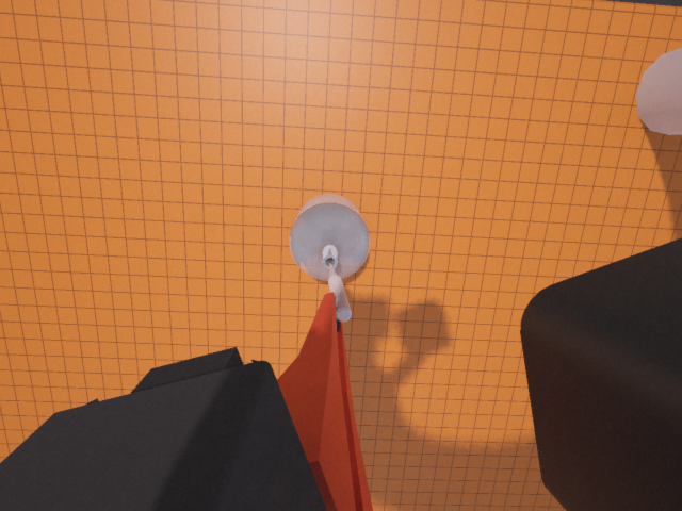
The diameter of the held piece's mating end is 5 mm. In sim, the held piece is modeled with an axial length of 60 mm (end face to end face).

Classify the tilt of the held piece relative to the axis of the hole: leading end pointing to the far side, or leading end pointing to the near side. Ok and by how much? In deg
near side, 6 degrees
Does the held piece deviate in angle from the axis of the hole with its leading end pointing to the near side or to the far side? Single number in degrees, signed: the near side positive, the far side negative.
6
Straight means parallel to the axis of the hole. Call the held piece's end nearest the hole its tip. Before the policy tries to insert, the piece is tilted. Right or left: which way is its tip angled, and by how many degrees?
Left, 5 degrees
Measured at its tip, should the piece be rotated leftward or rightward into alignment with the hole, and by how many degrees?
Rightward, 5°
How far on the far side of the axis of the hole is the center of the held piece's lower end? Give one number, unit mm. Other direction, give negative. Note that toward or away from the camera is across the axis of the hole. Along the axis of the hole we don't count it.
0.1
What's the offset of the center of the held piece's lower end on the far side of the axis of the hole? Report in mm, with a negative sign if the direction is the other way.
0.1
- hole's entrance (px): (330, 262)
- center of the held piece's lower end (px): (330, 263)
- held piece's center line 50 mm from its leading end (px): (341, 305)
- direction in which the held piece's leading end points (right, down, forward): [-0.12, -0.36, 0.92]
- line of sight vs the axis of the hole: 17 degrees
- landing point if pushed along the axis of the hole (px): (330, 262)
